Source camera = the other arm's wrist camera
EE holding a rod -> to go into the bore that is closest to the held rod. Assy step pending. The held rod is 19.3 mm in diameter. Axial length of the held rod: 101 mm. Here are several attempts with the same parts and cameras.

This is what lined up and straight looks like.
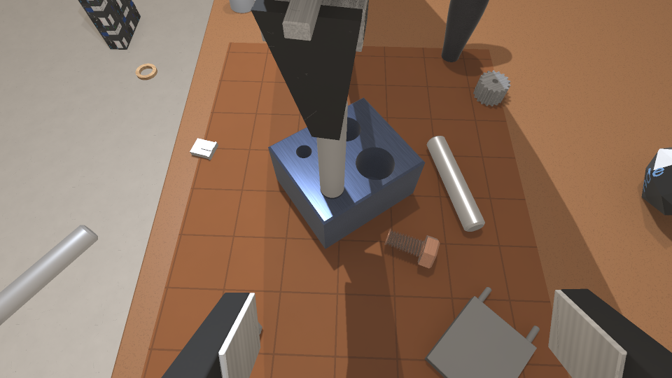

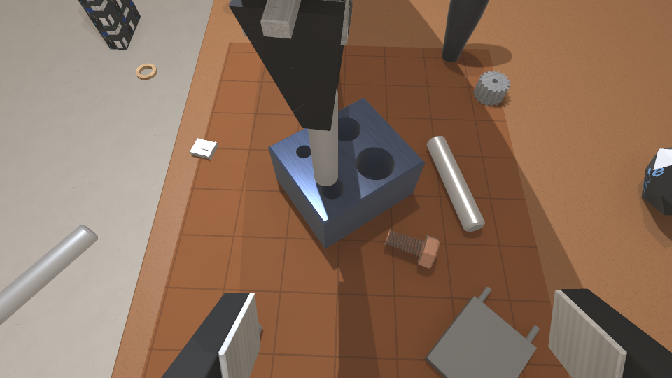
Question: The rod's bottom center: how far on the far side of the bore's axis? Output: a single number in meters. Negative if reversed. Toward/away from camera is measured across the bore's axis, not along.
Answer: 0.008
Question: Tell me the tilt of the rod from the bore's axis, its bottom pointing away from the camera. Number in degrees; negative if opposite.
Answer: 3
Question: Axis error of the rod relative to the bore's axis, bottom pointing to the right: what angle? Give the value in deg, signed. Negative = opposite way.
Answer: 1
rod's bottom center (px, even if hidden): (326, 176)
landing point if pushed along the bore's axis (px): (326, 180)
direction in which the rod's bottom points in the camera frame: [0.01, 0.43, 0.90]
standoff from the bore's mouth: 0.006 m

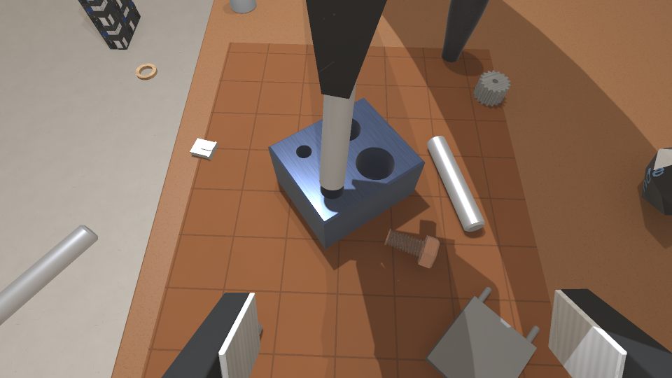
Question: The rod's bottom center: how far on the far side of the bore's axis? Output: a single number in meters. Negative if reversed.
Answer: -0.005
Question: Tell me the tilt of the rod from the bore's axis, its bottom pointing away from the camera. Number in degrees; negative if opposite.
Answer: -18
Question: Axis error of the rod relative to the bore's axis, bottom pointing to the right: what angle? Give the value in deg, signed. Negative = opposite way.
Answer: -4
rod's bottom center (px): (331, 183)
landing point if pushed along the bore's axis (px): (331, 194)
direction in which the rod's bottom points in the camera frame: [-0.07, 0.72, 0.69]
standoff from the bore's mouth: 0.017 m

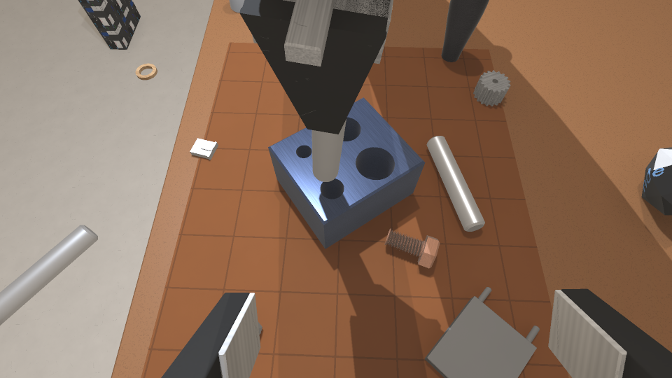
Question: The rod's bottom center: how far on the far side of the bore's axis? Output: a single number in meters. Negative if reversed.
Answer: 0.001
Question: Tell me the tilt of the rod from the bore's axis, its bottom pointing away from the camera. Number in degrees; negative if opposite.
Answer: 9
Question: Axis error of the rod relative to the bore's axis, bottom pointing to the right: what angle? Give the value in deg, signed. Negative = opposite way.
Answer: -3
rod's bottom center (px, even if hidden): (325, 171)
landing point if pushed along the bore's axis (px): (326, 187)
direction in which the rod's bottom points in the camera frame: [-0.05, 0.34, 0.94]
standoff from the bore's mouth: 0.026 m
